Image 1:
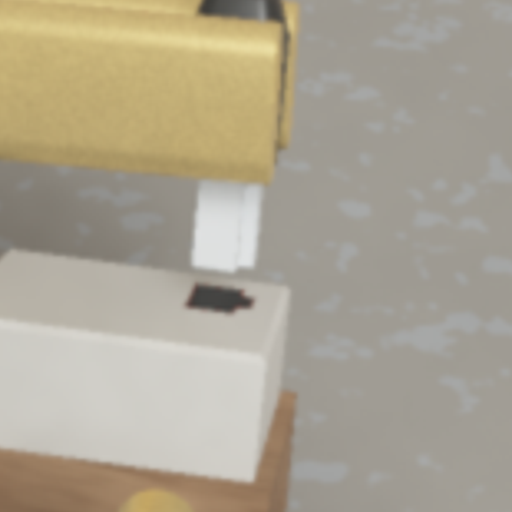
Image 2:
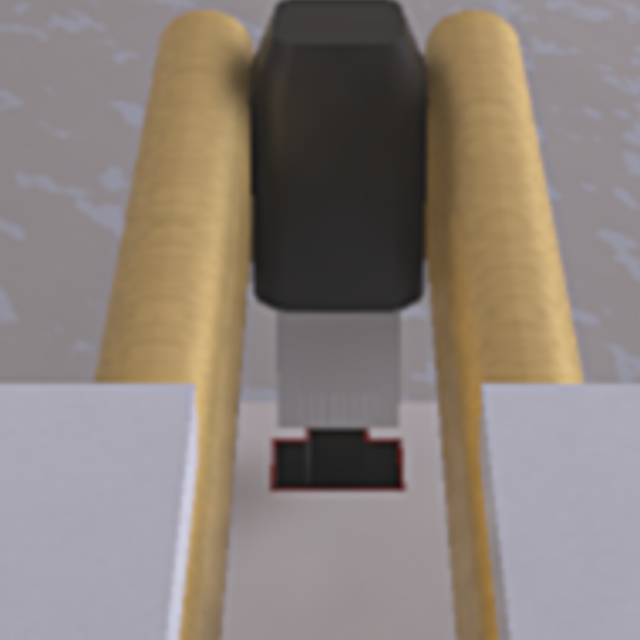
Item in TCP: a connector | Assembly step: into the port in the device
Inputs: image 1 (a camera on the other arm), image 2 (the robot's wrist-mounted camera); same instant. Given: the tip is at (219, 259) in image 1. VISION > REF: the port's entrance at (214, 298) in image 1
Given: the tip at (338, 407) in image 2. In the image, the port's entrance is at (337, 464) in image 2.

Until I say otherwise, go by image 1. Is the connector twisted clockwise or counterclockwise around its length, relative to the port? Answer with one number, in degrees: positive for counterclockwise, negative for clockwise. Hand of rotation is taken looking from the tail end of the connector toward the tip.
0
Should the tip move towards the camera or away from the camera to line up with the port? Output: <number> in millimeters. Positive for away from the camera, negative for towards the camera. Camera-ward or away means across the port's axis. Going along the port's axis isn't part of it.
0.2
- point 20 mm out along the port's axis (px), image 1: (226, 174)
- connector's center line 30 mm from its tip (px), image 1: (236, 67)
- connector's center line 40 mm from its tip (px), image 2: (338, 31)
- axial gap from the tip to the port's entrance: 6.5 mm
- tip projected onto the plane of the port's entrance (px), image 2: (338, 463)
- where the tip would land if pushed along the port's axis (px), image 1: (215, 299)
